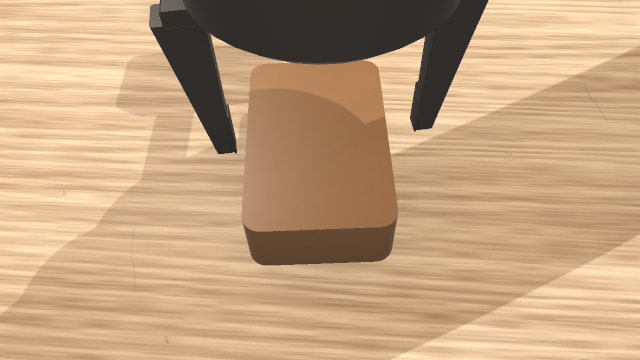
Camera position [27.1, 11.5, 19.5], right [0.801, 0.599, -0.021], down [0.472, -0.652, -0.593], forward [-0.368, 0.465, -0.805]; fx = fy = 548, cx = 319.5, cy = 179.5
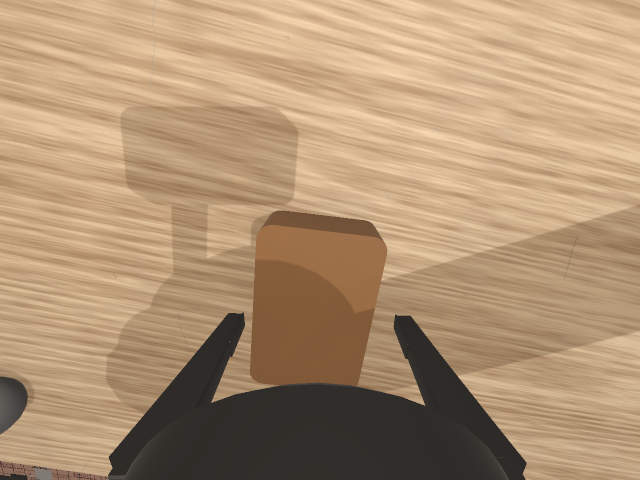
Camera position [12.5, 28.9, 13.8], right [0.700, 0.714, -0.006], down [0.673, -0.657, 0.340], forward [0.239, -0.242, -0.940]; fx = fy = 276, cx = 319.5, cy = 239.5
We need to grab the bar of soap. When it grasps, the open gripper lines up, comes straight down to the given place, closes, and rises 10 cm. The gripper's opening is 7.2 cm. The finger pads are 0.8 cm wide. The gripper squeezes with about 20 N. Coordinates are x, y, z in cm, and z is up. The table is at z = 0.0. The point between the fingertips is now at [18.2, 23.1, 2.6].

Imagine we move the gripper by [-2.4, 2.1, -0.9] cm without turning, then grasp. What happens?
It's held firmly, and lifts cleanly.

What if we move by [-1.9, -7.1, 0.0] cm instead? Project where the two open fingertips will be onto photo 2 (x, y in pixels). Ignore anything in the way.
[130, 376] and [266, 378]

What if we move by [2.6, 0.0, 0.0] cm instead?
[283, 349] and [426, 351]

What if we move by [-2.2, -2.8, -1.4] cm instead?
[185, 308] and [320, 310]

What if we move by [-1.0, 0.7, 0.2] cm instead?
[236, 300] and [393, 302]

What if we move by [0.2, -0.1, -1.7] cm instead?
[254, 304] and [387, 305]

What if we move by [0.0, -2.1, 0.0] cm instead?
[216, 343] and [360, 345]
